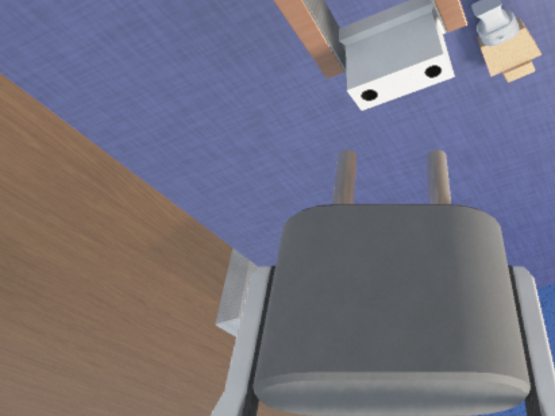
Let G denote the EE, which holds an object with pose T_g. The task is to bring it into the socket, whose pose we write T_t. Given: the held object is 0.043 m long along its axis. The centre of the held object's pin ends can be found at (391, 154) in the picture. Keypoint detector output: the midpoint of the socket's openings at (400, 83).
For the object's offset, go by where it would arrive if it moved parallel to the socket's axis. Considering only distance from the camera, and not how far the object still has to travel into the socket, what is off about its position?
It is too close to the camera
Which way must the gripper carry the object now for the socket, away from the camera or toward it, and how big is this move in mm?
Away from the camera, 8 mm.
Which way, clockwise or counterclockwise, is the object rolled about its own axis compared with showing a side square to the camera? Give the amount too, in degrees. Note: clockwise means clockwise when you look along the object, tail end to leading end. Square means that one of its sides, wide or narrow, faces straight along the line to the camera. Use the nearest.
0°
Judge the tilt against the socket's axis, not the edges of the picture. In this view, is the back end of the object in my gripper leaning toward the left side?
Yes
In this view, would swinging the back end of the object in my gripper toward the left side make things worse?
Yes
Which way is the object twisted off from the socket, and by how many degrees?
Clockwise, 23°
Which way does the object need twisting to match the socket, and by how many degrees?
Counterclockwise, 23°
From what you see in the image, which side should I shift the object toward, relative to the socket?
The right
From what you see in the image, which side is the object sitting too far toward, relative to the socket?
The left
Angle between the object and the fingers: 0°
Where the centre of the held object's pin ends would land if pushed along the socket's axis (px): (381, 64)
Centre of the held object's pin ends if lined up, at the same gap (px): (414, 172)
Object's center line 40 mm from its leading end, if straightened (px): (417, 370)
